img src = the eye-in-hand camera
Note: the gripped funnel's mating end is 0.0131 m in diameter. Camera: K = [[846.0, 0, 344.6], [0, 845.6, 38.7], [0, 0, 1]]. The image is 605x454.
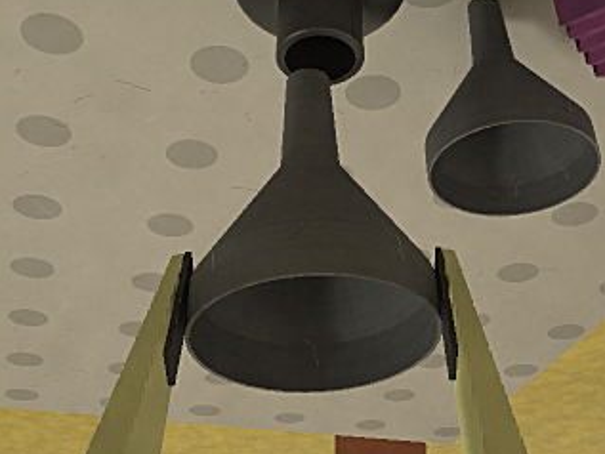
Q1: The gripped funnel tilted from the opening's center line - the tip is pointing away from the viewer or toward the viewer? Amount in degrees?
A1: away, 3°
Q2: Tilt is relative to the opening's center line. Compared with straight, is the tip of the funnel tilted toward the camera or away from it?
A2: The tip is tilted 3° away from the camera.
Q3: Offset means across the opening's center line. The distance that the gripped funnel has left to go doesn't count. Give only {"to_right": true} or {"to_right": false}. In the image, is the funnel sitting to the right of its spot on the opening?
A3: {"to_right": false}
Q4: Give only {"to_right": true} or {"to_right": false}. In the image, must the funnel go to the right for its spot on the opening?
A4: {"to_right": true}
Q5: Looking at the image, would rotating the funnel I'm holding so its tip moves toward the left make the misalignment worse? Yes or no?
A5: Yes
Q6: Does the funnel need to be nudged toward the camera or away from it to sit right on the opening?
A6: Toward it
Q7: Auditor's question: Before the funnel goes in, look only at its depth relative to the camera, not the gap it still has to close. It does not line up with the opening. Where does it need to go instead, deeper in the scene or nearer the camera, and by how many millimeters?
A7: Nearer the camera, 6 mm
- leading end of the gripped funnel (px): (308, 83)
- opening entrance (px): (320, 59)
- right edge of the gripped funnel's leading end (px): (329, 82)
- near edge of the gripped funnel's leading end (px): (308, 68)
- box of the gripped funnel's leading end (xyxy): [286, 68, 329, 97]
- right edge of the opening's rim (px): (355, 59)
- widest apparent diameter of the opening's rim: 71 px
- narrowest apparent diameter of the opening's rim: 46 px
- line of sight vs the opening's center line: 49°
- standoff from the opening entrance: 2 mm
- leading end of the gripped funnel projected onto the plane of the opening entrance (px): (308, 75)
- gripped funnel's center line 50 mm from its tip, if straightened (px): (305, 276)
